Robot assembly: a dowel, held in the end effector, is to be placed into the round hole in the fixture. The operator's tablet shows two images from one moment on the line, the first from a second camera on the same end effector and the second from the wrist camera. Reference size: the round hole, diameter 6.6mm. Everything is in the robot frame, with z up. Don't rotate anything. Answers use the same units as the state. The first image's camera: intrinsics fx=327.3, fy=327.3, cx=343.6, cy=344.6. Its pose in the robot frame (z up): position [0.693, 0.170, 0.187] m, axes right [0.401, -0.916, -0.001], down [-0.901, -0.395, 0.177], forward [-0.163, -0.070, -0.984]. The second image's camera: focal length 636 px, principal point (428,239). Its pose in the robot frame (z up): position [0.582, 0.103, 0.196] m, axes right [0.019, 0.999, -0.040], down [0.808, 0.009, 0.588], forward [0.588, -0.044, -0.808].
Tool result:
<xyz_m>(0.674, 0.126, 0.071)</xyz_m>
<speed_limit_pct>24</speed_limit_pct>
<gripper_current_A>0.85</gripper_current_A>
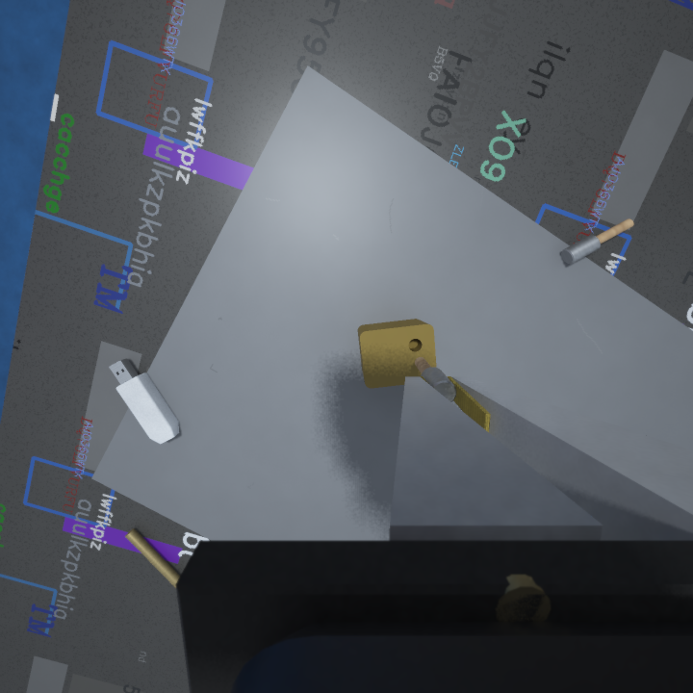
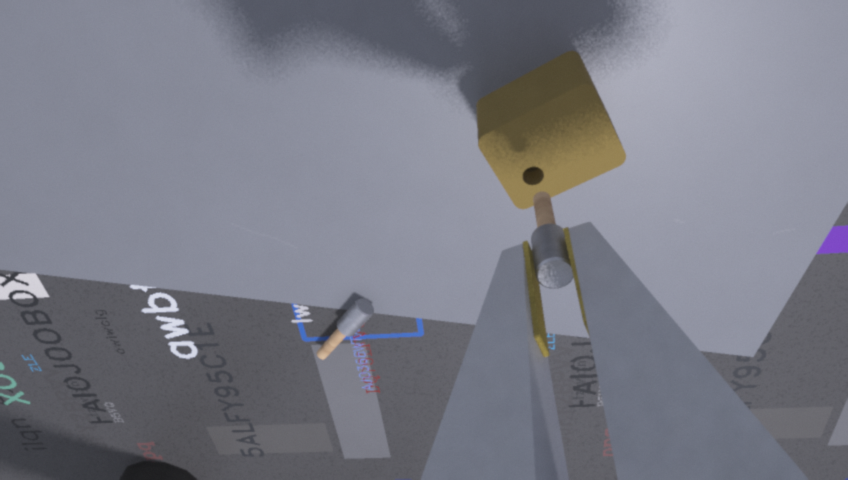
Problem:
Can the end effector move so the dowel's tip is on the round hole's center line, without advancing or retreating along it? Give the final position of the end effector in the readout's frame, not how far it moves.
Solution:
(0.678, 0.126, 0.071)

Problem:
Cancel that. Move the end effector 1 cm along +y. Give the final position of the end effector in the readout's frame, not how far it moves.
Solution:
(0.674, 0.136, 0.071)
